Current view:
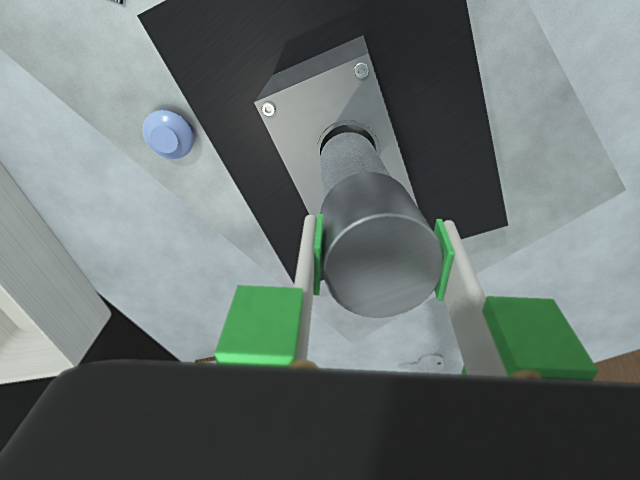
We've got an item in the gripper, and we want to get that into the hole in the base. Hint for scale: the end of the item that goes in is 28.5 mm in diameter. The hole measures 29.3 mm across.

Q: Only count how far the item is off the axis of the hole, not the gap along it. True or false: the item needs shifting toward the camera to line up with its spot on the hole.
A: True

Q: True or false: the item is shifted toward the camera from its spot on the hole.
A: False

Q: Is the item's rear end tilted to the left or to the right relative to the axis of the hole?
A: Right

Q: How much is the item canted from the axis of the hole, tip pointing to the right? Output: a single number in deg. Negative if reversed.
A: -5.0

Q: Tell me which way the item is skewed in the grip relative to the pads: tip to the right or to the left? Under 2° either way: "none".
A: Left

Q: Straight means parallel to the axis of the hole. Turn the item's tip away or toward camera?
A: toward

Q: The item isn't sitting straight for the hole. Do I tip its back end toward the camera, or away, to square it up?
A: Away

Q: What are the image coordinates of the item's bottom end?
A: [348, 160]

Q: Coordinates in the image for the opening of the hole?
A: [348, 152]

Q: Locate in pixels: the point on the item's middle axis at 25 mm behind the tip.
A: [353, 176]

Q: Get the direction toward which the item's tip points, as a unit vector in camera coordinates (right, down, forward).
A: [-0.05, -0.46, 0.89]

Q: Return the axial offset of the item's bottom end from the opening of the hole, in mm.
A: 8.3 mm

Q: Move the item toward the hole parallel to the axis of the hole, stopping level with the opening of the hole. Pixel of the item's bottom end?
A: [347, 154]

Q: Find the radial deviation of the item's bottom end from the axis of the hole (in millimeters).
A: 1.1 mm
